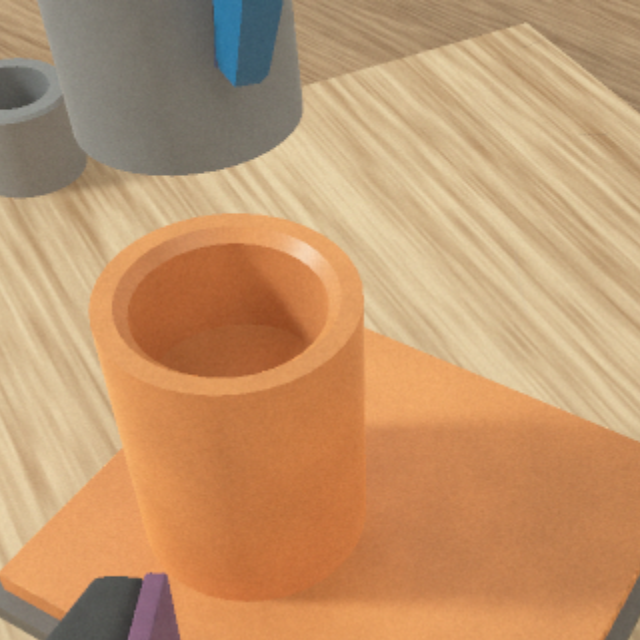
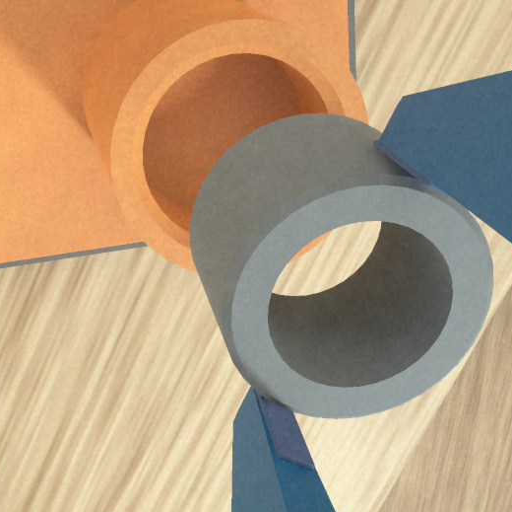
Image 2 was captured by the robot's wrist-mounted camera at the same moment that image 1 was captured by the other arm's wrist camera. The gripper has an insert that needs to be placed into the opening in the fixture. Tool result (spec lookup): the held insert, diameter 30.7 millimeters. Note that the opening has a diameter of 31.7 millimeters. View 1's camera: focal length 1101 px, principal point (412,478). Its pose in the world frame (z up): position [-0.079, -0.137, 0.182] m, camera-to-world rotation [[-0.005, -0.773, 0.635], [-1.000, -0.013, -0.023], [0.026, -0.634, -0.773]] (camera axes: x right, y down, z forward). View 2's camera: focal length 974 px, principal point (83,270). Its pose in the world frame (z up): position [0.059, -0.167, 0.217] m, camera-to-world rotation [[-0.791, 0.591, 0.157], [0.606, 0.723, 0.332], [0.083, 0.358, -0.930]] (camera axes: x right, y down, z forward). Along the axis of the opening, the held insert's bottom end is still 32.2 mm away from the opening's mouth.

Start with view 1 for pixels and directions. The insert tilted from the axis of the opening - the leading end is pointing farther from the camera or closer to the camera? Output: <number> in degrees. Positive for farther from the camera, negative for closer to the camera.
-4

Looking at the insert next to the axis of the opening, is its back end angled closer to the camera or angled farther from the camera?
Farther

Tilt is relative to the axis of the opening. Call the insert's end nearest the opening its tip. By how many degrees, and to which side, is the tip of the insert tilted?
2° to the right

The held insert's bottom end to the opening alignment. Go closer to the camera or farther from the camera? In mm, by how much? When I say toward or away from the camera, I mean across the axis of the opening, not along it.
Closer, 0.5 mm
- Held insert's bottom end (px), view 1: (189,114)
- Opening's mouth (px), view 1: (227,297)
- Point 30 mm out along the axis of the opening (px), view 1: (204,129)
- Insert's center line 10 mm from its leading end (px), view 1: (175,41)
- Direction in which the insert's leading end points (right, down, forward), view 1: [0.02, 0.68, 0.73]
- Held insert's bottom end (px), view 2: (304,225)
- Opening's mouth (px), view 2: (240,154)
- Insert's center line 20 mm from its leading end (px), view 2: (351,294)
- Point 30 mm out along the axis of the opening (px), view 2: (293,209)
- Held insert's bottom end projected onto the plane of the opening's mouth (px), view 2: (246,163)
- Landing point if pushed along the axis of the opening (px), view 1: (215,296)

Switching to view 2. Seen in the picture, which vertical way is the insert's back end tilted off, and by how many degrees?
Down, 4°
